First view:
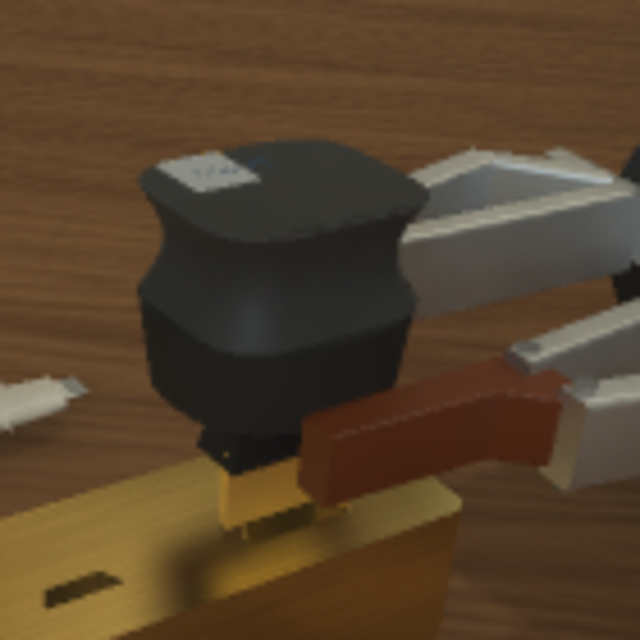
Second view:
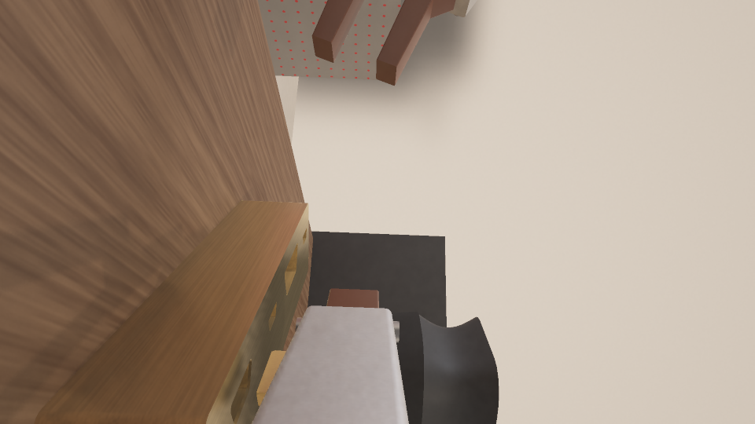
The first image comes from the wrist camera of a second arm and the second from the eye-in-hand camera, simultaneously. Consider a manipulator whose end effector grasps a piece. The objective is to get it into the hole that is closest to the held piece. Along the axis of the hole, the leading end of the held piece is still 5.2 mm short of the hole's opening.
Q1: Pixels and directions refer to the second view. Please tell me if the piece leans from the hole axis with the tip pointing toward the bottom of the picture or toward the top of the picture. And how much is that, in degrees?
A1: 2° up

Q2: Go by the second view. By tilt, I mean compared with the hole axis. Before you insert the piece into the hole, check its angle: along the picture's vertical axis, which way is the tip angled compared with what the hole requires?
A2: Up

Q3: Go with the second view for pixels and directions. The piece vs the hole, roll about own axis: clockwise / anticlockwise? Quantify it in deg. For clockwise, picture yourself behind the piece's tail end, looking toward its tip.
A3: 0°

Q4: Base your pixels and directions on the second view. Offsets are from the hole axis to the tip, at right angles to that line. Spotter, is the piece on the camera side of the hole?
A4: No

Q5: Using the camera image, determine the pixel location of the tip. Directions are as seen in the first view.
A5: (265, 504)

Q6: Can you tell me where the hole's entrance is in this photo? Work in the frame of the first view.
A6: (290, 514)

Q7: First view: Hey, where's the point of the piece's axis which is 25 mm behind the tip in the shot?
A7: (271, 394)

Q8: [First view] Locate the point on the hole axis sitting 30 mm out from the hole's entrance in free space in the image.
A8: (301, 387)

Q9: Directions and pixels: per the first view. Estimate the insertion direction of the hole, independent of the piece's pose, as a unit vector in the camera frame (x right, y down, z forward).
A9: [-0.03, 0.79, 0.61]

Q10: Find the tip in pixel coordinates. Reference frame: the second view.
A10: (264, 380)

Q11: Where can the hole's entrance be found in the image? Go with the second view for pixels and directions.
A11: (242, 393)

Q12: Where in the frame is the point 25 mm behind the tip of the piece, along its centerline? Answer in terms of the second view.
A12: (345, 385)

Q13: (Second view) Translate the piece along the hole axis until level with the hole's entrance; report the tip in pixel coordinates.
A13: (247, 379)

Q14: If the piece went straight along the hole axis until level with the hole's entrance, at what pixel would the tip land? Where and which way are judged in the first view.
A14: (263, 525)

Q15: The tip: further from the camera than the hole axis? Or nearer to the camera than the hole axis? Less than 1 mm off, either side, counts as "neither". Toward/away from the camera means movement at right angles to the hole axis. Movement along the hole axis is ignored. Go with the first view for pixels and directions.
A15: Nearer

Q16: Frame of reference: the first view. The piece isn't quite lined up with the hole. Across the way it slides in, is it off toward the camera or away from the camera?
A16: toward
